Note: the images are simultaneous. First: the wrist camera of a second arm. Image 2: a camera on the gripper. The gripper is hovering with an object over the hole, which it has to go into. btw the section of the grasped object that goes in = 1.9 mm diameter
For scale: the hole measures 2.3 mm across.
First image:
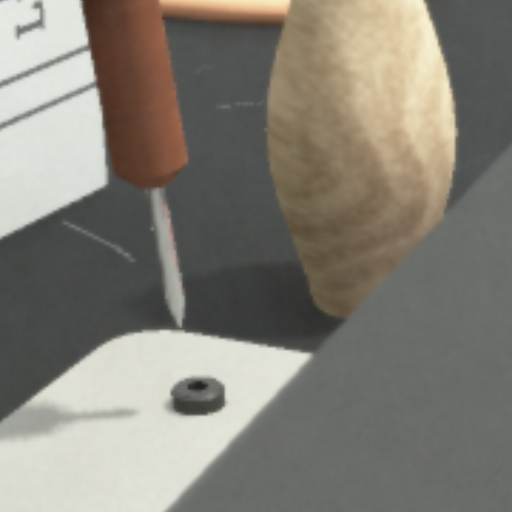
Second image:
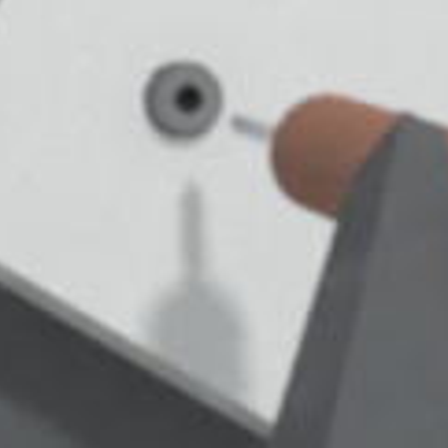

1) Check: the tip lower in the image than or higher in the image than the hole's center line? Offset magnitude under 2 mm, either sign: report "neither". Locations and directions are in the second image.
neither

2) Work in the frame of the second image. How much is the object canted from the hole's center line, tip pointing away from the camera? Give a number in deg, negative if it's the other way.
1.4

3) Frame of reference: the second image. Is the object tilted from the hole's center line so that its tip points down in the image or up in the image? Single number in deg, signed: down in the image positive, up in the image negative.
-6.1

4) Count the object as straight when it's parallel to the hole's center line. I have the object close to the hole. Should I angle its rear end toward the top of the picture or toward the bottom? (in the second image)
Top

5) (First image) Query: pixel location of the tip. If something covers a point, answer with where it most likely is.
(180, 326)

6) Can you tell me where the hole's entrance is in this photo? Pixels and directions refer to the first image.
(197, 386)

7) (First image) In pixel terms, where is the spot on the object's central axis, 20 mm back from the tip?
(147, 149)

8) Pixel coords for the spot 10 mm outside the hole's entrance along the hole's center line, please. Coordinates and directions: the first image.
(192, 300)

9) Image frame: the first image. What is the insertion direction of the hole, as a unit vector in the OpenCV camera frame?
[-0.02, 0.92, 0.40]

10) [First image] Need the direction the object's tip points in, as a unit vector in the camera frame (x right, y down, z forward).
[0.09, 0.92, 0.39]

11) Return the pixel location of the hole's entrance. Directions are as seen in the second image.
(189, 99)

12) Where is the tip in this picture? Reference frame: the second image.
(231, 119)

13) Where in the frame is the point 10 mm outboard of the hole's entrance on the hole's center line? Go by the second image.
(237, 99)

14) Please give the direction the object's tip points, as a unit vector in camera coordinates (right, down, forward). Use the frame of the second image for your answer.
[-0.19, -0.06, 0.98]

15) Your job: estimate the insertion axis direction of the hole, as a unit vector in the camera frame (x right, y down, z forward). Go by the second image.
[-0.22, 0.04, 0.98]

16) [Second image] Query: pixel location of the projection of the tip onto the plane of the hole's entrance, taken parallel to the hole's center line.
(195, 118)

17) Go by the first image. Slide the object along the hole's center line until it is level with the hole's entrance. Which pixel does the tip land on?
(184, 389)

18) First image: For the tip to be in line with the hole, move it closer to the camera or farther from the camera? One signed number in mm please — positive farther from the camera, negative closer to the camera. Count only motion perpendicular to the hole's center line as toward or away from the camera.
0.5
